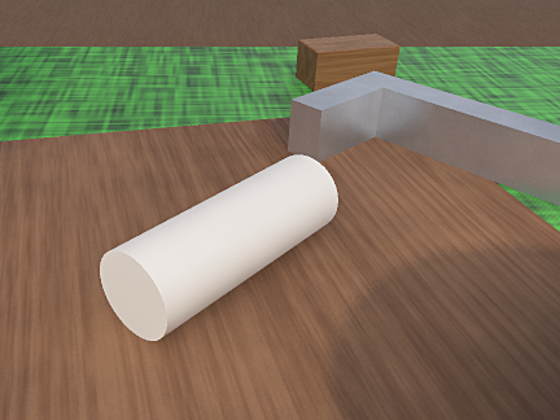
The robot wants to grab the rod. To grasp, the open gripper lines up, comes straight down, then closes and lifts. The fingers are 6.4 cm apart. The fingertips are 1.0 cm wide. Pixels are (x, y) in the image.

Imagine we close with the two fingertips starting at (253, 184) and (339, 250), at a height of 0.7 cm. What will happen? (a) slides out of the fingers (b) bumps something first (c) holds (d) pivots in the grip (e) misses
c
